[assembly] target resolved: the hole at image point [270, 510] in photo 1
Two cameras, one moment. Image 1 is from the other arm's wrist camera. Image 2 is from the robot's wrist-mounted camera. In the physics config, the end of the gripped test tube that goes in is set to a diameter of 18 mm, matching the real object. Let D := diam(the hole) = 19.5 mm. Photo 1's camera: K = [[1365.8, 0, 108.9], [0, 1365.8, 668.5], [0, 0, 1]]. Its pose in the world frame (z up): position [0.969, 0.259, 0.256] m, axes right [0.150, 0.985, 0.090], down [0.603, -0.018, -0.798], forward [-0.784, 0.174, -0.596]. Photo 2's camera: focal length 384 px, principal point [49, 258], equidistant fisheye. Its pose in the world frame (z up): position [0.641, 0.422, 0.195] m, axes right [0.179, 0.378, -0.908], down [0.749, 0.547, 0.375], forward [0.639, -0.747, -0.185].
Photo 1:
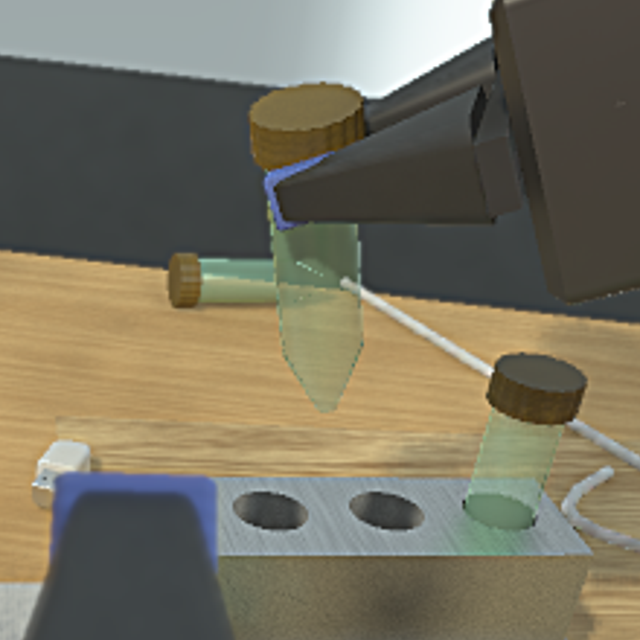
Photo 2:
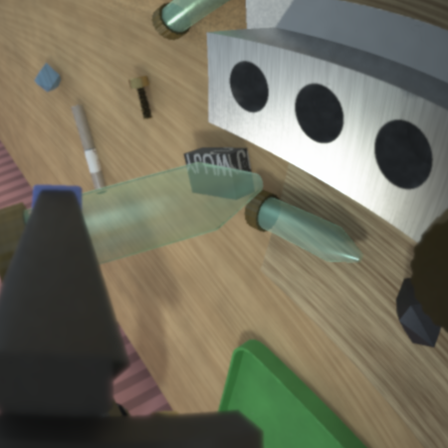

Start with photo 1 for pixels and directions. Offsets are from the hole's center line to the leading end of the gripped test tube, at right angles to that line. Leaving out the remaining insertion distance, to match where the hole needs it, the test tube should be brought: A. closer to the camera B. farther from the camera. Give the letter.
B
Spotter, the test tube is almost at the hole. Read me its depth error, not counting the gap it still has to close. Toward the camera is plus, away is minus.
+9.6 mm
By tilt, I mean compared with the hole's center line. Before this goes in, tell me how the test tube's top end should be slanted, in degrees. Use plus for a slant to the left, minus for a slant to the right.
-13.0°
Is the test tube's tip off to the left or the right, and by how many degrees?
The right, 13.0°
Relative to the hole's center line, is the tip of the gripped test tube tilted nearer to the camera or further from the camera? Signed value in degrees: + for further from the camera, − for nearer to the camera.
10.2
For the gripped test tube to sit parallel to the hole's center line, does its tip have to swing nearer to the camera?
yes
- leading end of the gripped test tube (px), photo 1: [326, 407]
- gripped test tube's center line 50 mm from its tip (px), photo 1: [312, 203]
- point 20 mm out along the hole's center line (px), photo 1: [283, 439]
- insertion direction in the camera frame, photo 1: [-0.09, 0.80, 0.60]
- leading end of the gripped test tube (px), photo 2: [258, 182]
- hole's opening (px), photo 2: [318, 113]
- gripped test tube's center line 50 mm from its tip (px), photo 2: [80, 232]
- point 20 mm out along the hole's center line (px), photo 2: [282, 124]
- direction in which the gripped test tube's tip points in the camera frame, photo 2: [0.96, -0.28, -0.08]
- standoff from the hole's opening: 34.6 mm
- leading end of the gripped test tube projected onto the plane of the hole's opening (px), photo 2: [324, 153]
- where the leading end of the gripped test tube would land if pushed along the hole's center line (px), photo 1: [300, 535]
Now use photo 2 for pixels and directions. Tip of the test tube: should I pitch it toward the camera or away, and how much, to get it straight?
Away, 15.5°
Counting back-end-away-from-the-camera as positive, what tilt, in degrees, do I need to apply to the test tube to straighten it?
-15.5 degrees
